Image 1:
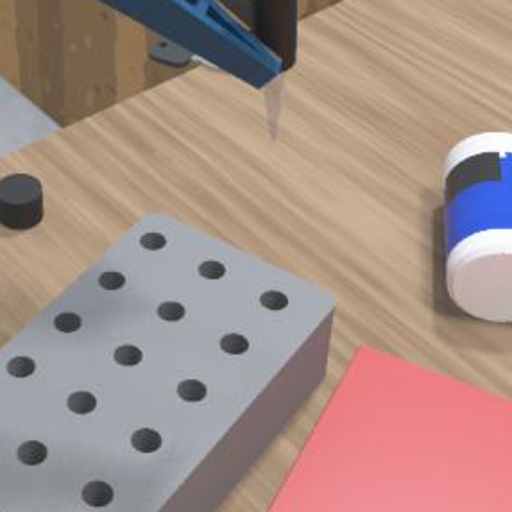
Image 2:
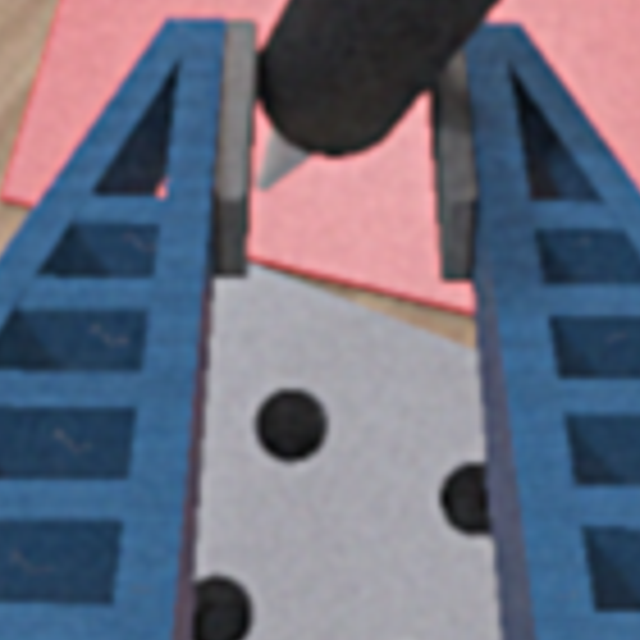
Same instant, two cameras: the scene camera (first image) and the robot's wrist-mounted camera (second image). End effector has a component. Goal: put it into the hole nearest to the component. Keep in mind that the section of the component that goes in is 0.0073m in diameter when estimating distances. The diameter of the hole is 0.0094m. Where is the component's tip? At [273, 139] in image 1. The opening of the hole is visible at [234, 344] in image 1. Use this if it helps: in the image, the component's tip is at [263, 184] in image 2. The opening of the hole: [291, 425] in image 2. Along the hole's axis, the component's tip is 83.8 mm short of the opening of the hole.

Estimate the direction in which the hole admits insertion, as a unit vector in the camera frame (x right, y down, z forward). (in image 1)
[0.06, 0.78, 0.62]

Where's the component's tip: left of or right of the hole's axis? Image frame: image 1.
Right

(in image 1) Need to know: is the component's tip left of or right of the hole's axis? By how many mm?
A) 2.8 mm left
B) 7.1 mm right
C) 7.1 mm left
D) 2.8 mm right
B

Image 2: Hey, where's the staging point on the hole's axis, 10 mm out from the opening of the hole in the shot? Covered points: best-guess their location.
[291, 410]

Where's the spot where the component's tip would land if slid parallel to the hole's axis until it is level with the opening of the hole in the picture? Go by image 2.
[272, 370]

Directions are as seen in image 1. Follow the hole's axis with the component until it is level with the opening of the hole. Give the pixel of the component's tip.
[256, 342]

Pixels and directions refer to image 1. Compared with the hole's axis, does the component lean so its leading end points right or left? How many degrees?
Right, 3°

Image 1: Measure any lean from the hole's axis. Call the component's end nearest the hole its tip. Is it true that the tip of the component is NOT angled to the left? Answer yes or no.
yes

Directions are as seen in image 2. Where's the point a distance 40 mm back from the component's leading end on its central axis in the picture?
[350, 54]

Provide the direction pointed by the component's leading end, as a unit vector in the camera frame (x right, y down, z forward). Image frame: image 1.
[0.15, 0.67, 0.72]

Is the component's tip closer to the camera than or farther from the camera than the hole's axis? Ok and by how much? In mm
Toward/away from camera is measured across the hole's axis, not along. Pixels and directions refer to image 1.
Farther, 1.5 mm

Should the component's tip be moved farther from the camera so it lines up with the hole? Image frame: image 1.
No

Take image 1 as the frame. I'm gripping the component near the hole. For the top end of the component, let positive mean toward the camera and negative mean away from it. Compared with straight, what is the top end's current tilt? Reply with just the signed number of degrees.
10

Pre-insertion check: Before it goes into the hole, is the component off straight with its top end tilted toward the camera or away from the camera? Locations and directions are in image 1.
Its top end is tilted 10° toward the camera.

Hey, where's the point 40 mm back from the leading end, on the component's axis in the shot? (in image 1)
[273, 37]
